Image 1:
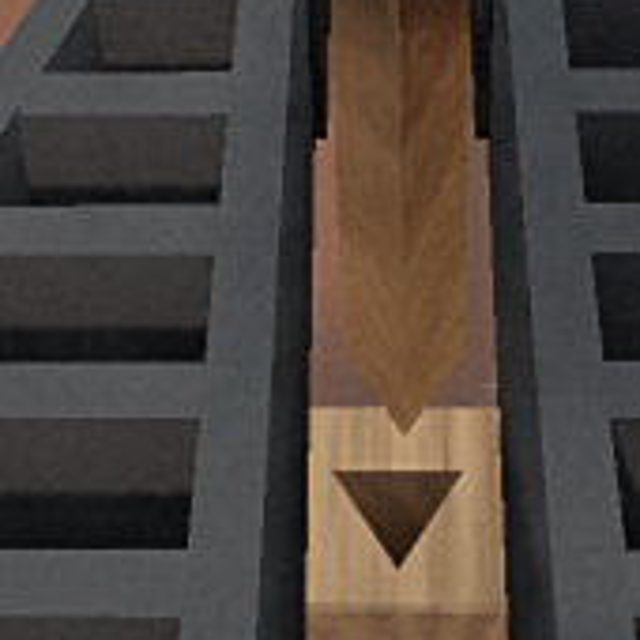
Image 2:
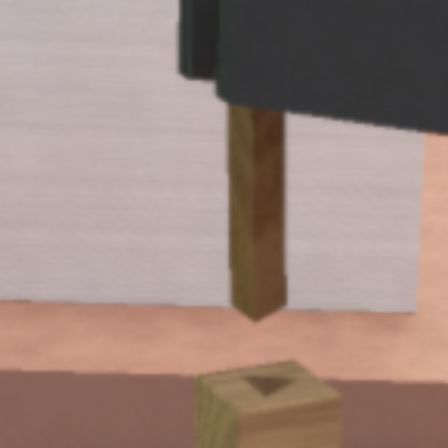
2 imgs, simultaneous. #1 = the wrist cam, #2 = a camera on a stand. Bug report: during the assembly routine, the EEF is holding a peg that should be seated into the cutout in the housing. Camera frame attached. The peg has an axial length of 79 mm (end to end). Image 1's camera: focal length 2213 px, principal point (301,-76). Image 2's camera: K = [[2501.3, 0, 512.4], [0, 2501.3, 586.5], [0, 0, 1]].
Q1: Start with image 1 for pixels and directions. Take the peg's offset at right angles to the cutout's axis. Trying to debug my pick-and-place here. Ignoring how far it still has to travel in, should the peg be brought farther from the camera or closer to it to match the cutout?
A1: Closer
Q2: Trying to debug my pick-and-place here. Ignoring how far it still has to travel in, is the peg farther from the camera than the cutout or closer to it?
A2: Farther
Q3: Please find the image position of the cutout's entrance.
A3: (397,502)
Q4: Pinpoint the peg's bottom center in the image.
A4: (404,381)
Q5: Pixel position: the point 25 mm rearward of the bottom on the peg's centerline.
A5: (400,100)
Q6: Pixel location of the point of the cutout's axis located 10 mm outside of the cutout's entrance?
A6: (396,411)
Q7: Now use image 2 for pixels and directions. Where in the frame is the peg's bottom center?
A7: (257,312)
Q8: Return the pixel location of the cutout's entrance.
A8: (268,383)
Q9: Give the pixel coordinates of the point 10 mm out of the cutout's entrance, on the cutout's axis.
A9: (269,317)
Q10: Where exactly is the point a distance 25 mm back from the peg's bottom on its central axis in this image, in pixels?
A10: (255,141)
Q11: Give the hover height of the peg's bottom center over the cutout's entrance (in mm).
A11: 11 mm
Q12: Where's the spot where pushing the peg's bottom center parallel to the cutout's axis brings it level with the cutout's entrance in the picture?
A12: (255,384)
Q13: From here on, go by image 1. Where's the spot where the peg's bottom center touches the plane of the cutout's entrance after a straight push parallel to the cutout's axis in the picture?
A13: (405,481)
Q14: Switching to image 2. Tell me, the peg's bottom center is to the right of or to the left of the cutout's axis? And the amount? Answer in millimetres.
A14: left, 2 mm
